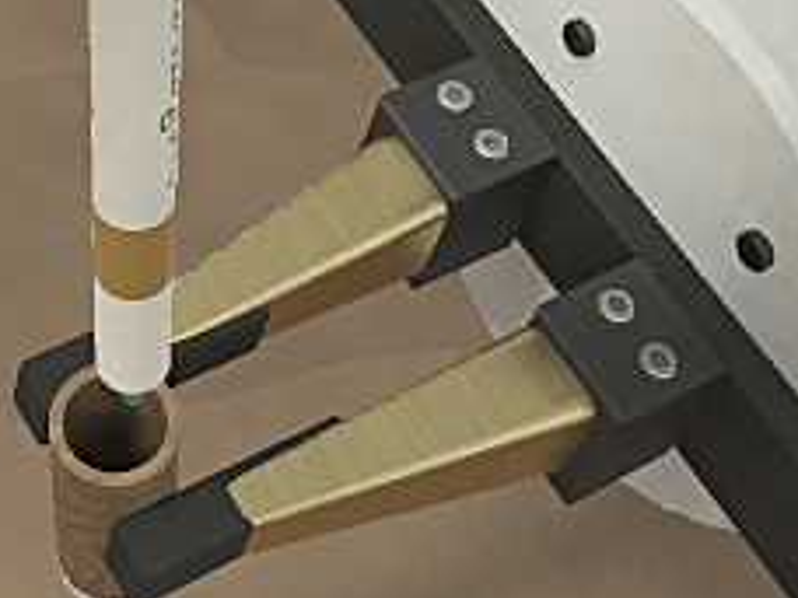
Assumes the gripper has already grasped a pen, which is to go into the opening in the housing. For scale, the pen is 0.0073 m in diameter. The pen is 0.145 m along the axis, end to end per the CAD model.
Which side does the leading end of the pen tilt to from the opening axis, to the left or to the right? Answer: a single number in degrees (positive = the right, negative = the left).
0
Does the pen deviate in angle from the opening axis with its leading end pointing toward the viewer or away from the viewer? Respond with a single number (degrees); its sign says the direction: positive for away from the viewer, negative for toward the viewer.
-7
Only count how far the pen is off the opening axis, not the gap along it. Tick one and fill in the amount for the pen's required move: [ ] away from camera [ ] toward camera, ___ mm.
Away from camera, 3.7 mm
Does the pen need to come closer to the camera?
No.
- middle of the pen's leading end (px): (132, 407)
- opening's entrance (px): (114, 422)
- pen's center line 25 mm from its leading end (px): (133, 269)
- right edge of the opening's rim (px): (167, 423)
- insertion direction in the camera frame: [-0.02, 0.58, 0.82]
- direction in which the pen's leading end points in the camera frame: [-0.02, 0.67, 0.74]
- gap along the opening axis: 12.8 mm
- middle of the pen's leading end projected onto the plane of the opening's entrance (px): (131, 455)
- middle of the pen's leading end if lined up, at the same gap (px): (115, 373)
